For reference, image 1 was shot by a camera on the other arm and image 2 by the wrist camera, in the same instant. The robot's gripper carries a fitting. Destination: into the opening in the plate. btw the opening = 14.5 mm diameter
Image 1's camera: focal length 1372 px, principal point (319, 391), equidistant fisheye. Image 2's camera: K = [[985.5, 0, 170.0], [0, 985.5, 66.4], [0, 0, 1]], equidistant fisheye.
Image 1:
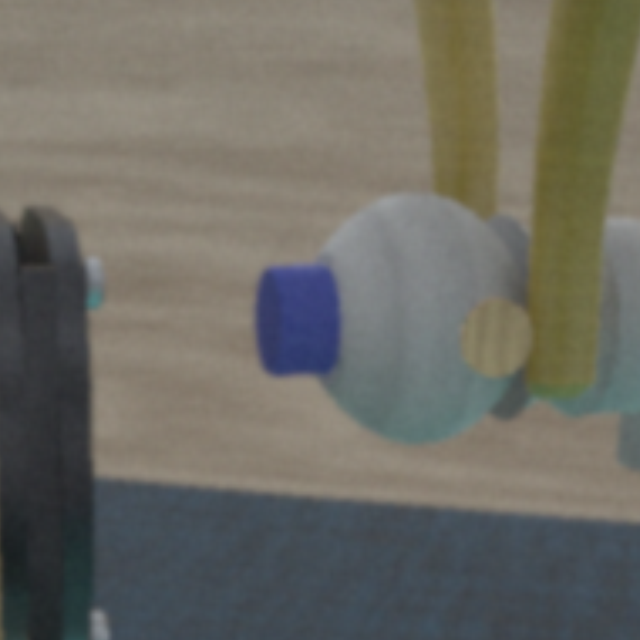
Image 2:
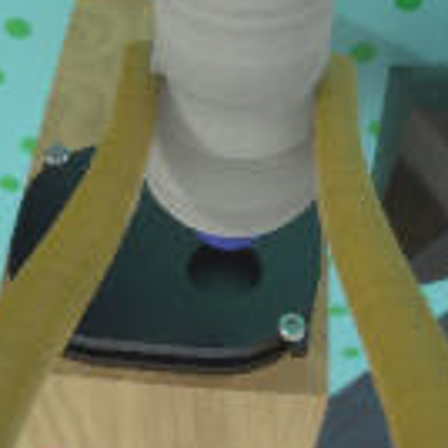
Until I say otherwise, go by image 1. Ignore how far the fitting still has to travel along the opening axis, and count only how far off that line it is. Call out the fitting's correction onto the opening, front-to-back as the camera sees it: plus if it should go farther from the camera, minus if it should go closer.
+1 mm
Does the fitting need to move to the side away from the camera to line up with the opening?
Yes
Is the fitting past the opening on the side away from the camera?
No
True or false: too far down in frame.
False
